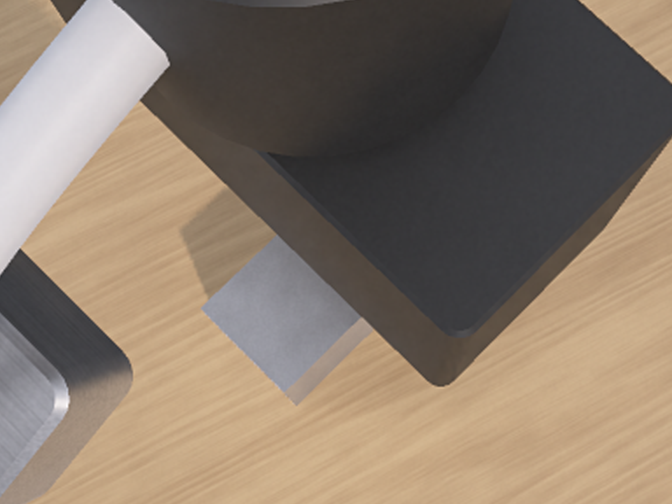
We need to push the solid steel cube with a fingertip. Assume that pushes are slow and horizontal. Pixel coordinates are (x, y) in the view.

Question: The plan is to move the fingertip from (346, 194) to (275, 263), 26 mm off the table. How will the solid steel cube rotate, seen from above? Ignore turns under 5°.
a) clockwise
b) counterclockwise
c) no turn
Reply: b
